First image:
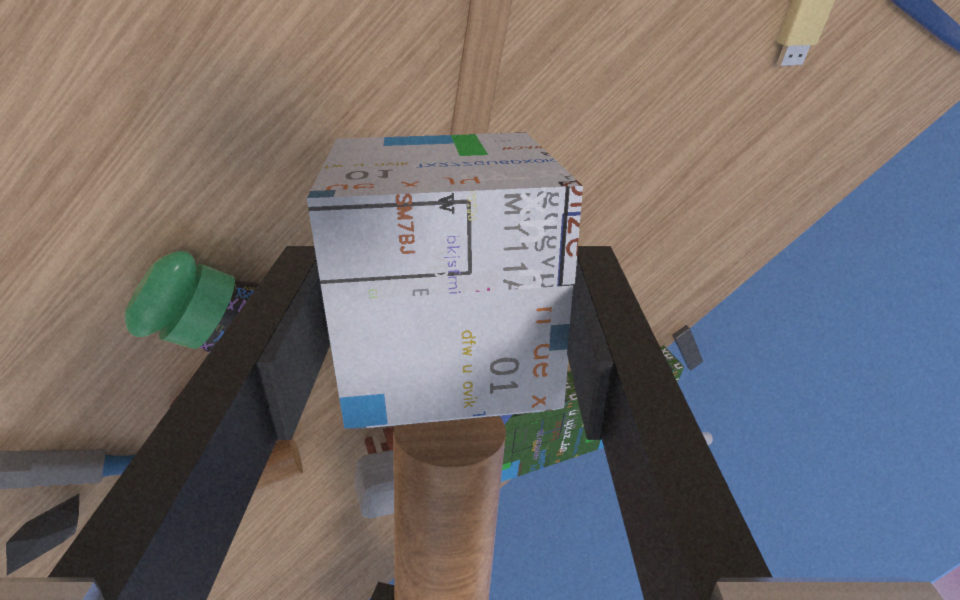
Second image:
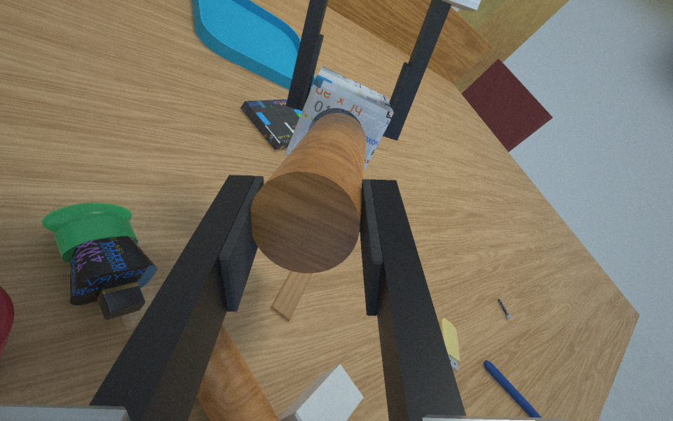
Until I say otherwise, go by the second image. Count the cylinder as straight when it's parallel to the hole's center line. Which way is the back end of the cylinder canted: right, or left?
It's canted left.
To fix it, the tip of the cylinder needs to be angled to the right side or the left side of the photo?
It needs to be angled to the left side.
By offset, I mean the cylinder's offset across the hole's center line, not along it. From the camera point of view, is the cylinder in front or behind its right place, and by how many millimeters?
In front, 2.1 mm
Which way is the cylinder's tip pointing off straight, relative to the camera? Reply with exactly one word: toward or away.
away
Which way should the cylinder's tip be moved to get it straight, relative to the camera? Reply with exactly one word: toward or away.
toward
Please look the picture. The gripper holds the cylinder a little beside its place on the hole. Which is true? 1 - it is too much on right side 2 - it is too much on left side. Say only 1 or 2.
1
